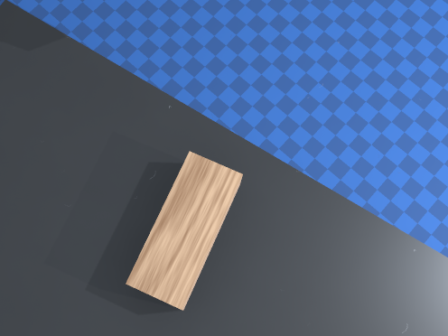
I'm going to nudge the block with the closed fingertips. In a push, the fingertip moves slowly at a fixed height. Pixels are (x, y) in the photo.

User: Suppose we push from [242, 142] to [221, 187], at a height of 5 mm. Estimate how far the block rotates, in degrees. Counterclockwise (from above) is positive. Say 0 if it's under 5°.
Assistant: 0
